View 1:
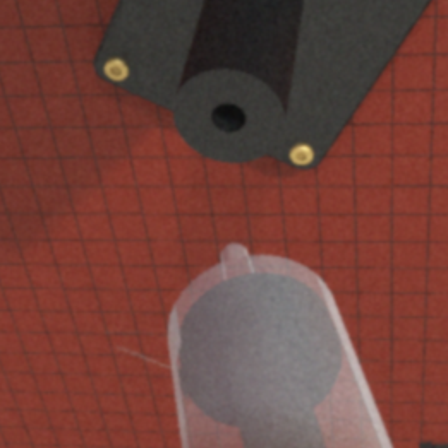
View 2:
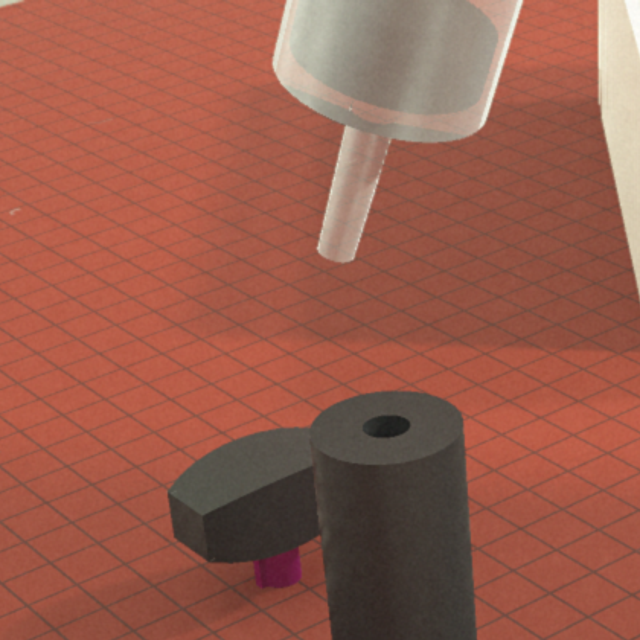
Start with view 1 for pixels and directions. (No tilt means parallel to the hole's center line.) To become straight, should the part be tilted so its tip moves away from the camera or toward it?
It should be tilted so its tip moves toward the camera.
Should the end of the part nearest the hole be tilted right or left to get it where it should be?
right
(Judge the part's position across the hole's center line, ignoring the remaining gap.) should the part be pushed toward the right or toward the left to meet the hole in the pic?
toward the left
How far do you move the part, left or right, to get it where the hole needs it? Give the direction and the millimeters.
5.2 mm left
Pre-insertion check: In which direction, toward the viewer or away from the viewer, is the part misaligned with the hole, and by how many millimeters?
Away from the viewer, 6.0 mm
